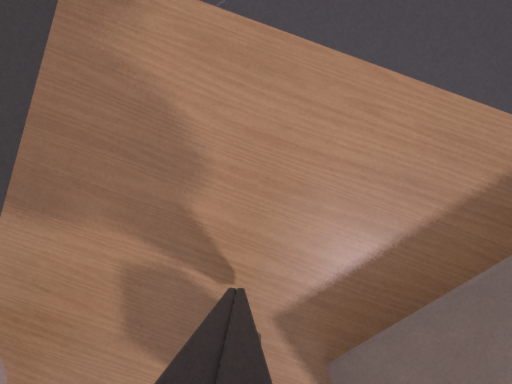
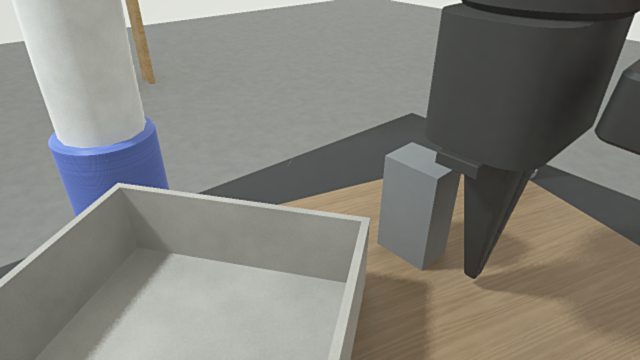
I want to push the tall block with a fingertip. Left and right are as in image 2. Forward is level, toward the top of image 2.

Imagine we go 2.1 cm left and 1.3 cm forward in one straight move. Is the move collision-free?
No.
